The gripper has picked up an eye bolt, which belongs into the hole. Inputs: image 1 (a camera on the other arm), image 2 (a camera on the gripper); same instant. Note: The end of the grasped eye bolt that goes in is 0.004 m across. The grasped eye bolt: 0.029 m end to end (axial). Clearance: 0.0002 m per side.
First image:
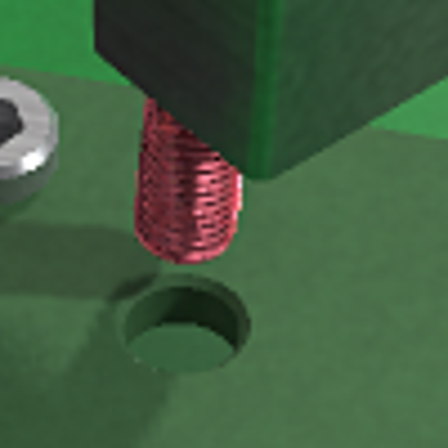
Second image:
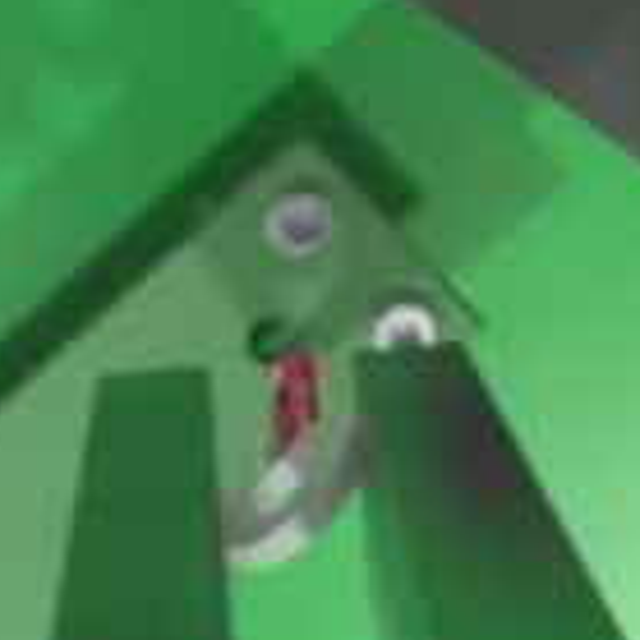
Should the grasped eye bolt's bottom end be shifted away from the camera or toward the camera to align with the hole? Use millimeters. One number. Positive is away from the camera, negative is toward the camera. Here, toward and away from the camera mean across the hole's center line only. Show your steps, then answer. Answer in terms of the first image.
The first image: tip at (183, 227), hole at (182, 323)
The second image: tip at (298, 368), hole at (272, 341)
Let g be the gap along the axis, d the offset away from the first image's camera, and s the offset to the right in the first image
s ≈ -0.1 mm
In the first image it looks 3.7 mm out along the axis: 0.67 g + 0.74 d = 3.7
In the second image it looks 2.1 mm across the axis (right is positive): 0.74 d - 0.68 s = 2.1
Solving: g = 2.5 mm, d = 2.7 mm
=> -2.7
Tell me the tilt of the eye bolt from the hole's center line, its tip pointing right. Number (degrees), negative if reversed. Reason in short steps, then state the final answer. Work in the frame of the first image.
Tip at (183, 227)
10 mm back along its center line: (205, 49)
If it were straight, that would be at (191, 37)
The difference has a component of 14.6 px right
At about 27.53 px/mm, that's 14.6 / 27.53 = 0.5 mm
Its rear end leans asin(0.5 / 10) = 3° that way, so its tip points left
=> -3
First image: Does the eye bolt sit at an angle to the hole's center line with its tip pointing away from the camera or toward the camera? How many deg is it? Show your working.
Tip at (183, 227)
10 mm back along its center line: (205, 49)
If it were straight, that would be at (191, 37)
The difference has a component of 10.4 px toward the camera
At about 18.98 px/mm, that's 10.4 / 18.98 = 0.5 mm
Its rear end leans asin(0.5 / 10) = 3° that way, so its tip points away from the camera
=> Away, 3°
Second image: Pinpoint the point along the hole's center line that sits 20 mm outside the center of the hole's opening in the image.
(282, 443)
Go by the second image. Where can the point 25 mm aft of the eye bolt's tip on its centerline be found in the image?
(291, 509)
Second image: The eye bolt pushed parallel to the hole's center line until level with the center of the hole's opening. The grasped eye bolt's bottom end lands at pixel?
(297, 357)
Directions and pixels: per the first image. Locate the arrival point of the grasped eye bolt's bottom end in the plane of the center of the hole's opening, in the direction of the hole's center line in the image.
(181, 270)
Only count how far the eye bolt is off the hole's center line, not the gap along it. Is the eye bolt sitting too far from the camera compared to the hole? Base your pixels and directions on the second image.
Yes
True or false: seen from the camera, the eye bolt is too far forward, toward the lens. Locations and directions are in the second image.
False
